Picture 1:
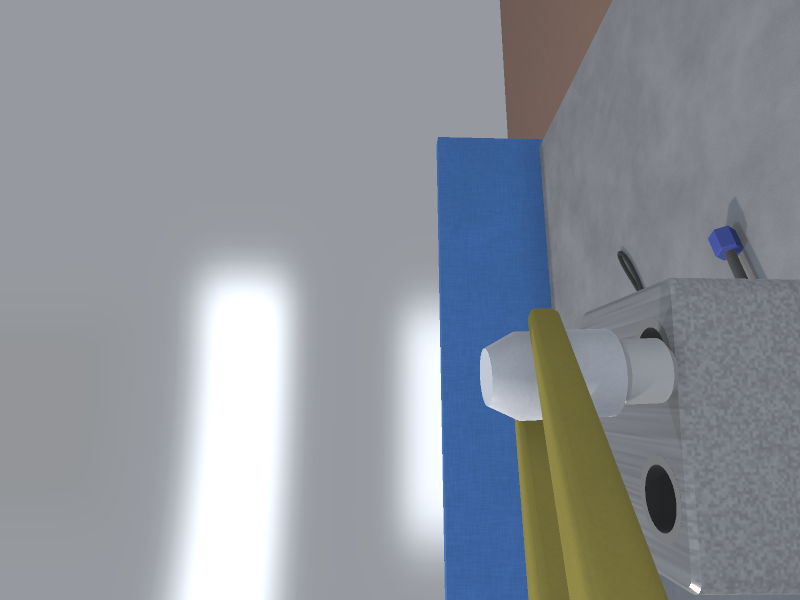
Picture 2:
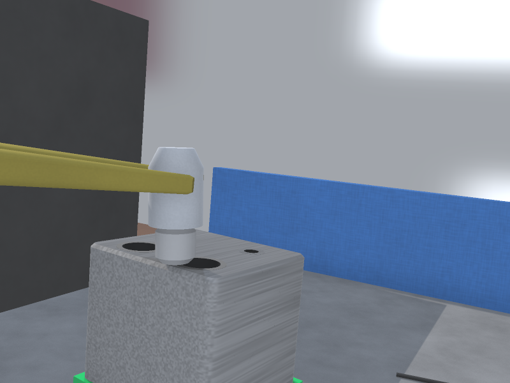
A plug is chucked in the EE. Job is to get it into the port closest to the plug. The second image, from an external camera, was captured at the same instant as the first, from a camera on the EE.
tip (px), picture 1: [666, 369]
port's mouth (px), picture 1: [650, 358]
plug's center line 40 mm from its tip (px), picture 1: [496, 376]
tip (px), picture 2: [175, 261]
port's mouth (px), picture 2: [200, 263]
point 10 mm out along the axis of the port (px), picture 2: [202, 237]
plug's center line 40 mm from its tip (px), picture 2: [176, 154]
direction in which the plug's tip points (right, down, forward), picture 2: [-0.02, 0.99, 0.11]
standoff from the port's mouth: 1.5 mm
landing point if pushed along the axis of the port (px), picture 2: [175, 265]
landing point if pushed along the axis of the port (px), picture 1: [672, 369]
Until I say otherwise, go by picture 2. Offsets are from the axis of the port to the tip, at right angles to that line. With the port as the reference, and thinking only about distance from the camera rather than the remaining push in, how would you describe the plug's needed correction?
Further from the camera
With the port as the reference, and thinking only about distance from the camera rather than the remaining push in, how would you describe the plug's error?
Closer to the camera than the target
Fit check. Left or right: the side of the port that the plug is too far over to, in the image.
Left
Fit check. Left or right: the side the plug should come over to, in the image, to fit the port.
Right
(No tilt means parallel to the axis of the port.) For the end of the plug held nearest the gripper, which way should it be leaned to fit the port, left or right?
right
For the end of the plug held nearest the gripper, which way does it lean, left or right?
left
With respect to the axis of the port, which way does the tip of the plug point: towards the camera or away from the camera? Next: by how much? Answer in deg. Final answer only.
towards, 1°
